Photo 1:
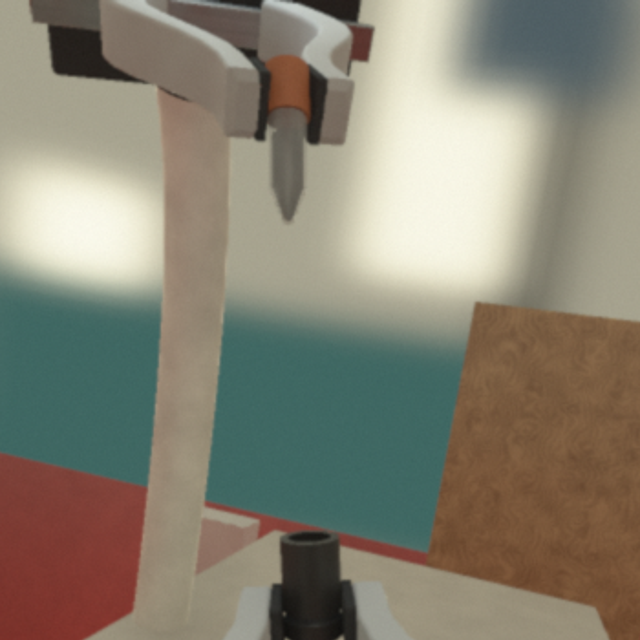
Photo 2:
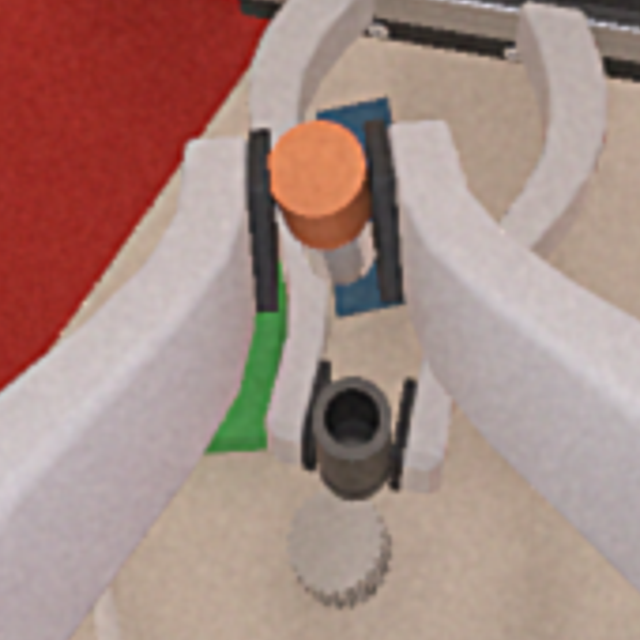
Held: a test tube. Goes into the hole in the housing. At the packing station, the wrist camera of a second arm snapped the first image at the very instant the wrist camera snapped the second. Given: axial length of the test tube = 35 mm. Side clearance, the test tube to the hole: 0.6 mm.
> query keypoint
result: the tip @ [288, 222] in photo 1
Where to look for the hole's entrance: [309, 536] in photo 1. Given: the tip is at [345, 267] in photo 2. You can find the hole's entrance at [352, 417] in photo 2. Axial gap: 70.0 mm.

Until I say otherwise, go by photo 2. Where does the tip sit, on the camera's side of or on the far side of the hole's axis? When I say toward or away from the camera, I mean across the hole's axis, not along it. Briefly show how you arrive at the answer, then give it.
Photo 2: tip at [345, 267], hole at [352, 417]
Photo 1: tip at [288, 222], hole at [309, 536]
Let g be the gap along the axis, d the offset away from photo 2's camera, and s the offset to the right in photo 2
s ≈ 0.1 mm
In photo 2 it looks 17.2 mm out along the axis: 0.32 g + 0.95 d = 17.2
In photo 1 it looks 69.2 mm out along the axis: 0.97 g - 0.23 d - 0.06 s = 69.2
Solving: g = 70.0 mm, d = -5.5 mm
=> Camera's side
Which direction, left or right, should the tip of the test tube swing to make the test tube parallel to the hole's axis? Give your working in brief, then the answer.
Tip at [345, 267]
30 mm back along its center line: [321, 185]
If it were straight, that would be at [339, 146]
The difference has a component of 20.1 px left
At about 9.27 px/mm, that's 20.1 / 9.27 = 2.2 mm
Its back end leans asin(2.2 / 30) = 4° that way, so its tip points right
=> Left
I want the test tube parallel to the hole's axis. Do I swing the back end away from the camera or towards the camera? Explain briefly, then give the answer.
If it were straight, the test tube would be seen about 24° from end-on
It's seen about 17° from end-on
Its back end leans 24 - 17 = 7° towards the camera, so its tip points away from the camera
=> Away
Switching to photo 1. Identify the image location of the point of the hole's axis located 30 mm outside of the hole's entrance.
[303, 403]
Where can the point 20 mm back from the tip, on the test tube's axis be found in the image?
[287, 135]
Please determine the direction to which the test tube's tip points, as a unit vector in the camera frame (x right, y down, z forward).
[0.01, 1.00, -0.06]
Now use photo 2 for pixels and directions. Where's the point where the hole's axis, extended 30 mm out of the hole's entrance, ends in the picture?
[348, 347]
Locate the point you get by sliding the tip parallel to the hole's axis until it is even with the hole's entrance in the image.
[354, 452]
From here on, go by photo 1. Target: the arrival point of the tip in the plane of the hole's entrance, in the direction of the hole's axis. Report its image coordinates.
[302, 531]
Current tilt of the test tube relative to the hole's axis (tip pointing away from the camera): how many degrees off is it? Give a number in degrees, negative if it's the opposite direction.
-9
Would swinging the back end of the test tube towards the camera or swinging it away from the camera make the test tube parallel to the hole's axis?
Towards
